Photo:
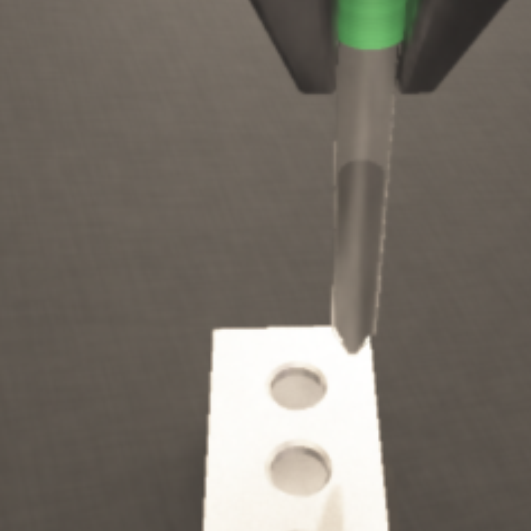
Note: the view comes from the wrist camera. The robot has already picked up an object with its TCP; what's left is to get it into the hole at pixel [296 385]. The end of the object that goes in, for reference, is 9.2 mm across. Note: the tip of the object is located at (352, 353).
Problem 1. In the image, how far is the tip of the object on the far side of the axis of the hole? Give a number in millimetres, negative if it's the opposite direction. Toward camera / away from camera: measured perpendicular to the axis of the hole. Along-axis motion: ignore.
+0.7
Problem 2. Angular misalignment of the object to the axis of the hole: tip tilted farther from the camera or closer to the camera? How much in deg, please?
0.0°
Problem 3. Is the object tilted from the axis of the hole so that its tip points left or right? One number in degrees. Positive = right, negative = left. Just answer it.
0.0
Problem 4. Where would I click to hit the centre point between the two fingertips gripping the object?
(366, 81)
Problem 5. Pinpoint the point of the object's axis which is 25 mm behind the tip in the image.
(356, 271)
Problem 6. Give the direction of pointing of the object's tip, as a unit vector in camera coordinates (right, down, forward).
[0.03, 0.68, 0.74]
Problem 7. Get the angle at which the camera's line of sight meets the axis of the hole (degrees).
36.4
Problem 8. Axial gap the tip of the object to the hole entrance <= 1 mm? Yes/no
no
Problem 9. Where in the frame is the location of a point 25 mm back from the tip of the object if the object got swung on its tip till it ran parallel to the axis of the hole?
(356, 271)
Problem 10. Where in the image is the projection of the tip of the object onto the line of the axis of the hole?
(295, 355)
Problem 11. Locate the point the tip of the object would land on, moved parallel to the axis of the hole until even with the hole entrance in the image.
(350, 384)
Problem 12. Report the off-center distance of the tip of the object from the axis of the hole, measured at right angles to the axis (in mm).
12.0
